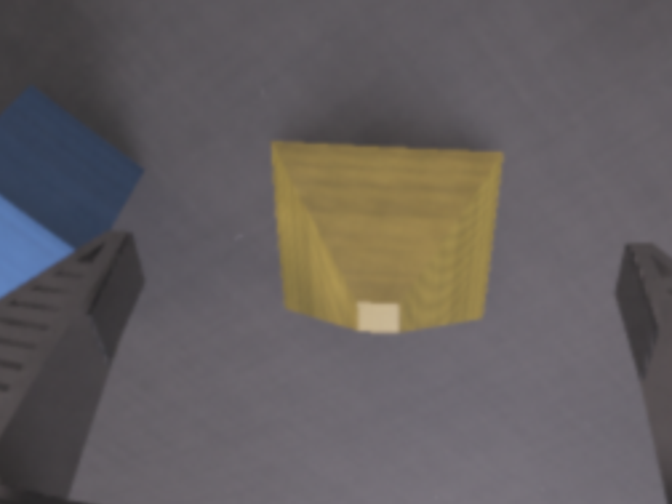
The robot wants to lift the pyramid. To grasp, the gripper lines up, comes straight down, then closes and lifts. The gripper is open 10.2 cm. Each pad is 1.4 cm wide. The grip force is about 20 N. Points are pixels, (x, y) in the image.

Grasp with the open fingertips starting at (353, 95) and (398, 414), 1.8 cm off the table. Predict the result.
It slips out of the fingers as they lift.
